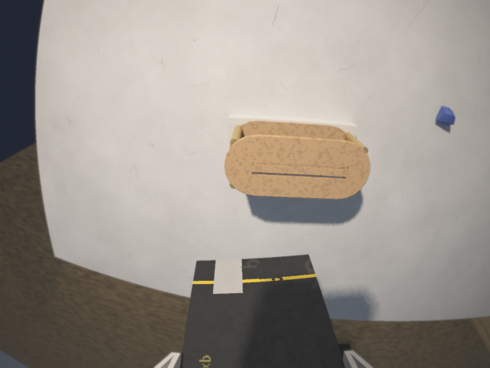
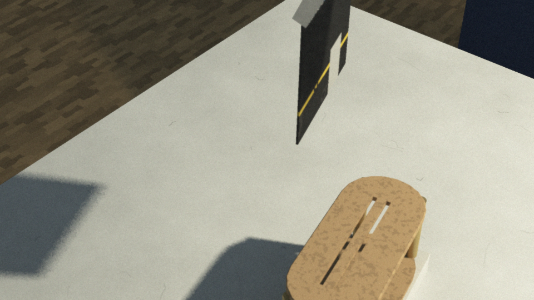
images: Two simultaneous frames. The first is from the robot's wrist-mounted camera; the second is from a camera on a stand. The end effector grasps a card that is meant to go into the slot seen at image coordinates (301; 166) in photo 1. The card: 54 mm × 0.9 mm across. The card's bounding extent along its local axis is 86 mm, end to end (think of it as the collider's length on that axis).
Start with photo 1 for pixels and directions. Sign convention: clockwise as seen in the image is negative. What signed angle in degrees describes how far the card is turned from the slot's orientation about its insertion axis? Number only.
4
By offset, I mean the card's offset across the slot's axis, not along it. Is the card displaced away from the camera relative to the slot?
Yes
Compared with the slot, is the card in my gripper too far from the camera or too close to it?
It's too far from the camera.
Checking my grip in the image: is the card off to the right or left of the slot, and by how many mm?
Left, 31.0 mm
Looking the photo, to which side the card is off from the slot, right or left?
Left
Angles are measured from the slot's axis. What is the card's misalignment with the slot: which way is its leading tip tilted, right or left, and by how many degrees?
Left, 4 degrees
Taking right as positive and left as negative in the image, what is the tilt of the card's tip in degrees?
-4°
